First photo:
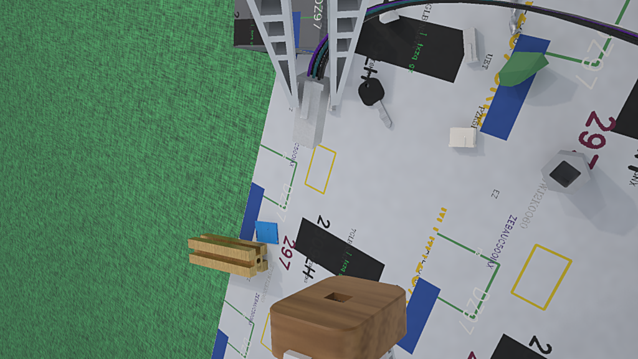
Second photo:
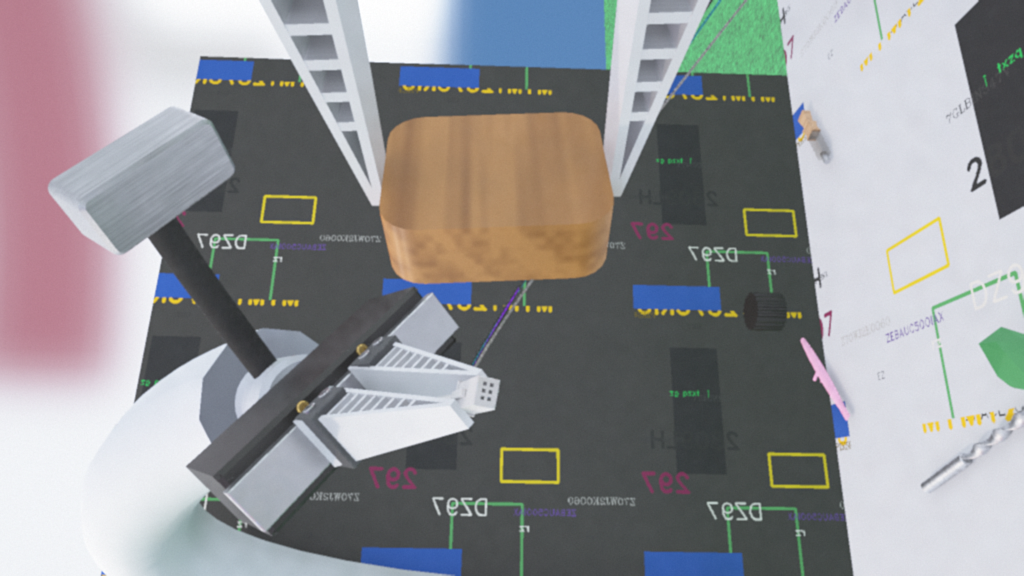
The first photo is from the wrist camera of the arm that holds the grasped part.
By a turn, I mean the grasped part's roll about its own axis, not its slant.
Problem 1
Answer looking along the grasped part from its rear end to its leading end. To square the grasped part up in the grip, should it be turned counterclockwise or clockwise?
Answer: Counterclockwise

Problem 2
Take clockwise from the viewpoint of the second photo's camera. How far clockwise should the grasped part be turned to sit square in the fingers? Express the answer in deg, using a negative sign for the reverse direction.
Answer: 32

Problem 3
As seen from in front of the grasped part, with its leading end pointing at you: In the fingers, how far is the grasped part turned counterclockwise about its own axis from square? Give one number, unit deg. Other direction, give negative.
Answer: 32

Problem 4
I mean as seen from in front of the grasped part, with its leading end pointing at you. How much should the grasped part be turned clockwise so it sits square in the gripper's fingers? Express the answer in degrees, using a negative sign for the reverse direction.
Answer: 32

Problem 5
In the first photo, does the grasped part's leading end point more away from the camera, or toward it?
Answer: Away
